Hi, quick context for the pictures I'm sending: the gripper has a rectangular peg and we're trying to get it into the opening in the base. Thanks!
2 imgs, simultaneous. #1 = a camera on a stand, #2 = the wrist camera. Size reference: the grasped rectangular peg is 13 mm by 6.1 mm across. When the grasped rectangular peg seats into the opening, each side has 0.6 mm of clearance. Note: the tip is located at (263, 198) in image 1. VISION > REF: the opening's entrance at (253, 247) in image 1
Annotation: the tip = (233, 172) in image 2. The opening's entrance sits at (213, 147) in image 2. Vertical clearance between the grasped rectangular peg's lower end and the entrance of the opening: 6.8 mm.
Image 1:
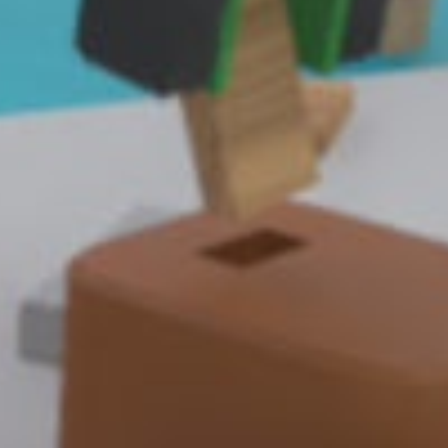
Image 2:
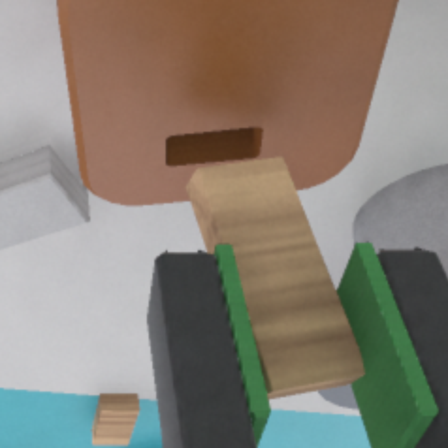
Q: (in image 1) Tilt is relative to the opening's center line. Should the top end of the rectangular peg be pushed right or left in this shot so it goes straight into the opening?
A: Right.

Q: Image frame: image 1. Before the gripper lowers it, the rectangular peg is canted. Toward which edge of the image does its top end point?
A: Left

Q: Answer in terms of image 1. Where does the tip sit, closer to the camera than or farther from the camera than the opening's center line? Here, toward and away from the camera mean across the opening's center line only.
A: Closer

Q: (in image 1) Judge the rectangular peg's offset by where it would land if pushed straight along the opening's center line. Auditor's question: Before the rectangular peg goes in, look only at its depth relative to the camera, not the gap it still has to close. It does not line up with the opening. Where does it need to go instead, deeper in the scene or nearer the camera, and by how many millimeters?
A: Deeper in the scene, 2.6 mm

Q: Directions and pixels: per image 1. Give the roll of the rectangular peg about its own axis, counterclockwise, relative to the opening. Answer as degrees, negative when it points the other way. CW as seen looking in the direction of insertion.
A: -13

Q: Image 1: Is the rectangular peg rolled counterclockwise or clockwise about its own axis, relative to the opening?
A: Clockwise

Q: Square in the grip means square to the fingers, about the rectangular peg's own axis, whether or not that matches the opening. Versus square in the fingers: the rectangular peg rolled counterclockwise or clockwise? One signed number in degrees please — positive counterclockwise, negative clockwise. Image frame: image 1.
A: -7
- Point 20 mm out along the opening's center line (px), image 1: (266, 79)
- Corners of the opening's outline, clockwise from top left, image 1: (190, 253), (264, 227), (315, 242), (241, 269)
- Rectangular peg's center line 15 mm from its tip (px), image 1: (236, 72)
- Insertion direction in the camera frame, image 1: [-0.05, 0.94, 0.34]
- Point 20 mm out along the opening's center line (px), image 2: (236, 259)
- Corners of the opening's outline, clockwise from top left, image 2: (165, 136), (263, 125), (259, 157), (165, 167)
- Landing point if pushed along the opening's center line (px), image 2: (225, 136)
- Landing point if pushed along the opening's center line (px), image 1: (258, 255)

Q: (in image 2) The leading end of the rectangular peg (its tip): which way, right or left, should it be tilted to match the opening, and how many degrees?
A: Right, 7°

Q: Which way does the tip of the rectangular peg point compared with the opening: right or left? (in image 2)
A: Left
